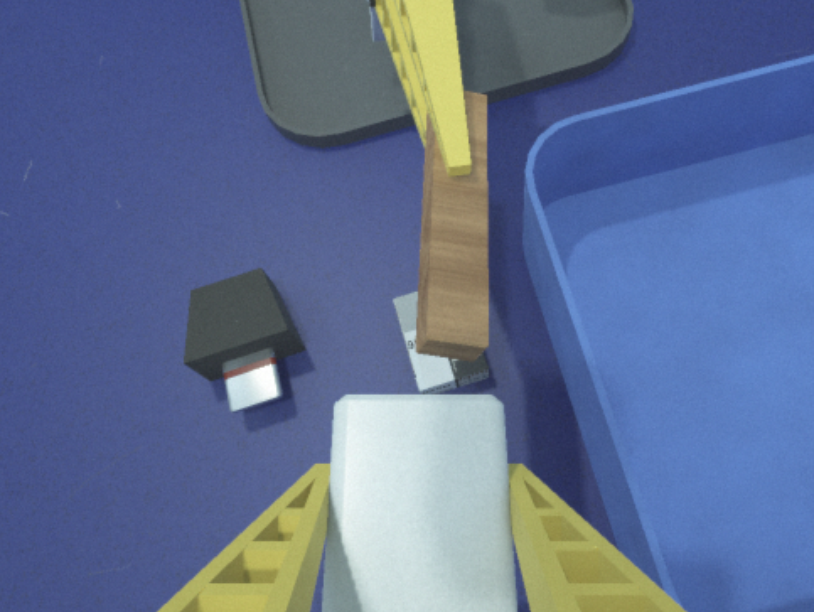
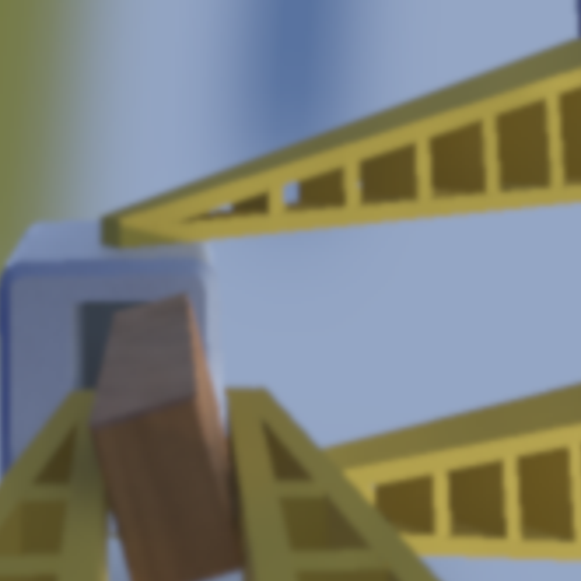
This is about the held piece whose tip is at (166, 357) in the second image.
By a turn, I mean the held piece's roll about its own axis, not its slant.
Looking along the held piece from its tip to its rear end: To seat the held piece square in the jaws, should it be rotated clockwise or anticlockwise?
Anticlockwise
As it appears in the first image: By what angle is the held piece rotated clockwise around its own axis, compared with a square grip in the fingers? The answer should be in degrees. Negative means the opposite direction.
+14.9
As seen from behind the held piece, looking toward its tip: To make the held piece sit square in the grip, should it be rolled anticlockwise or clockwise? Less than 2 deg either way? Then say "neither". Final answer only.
Clockwise
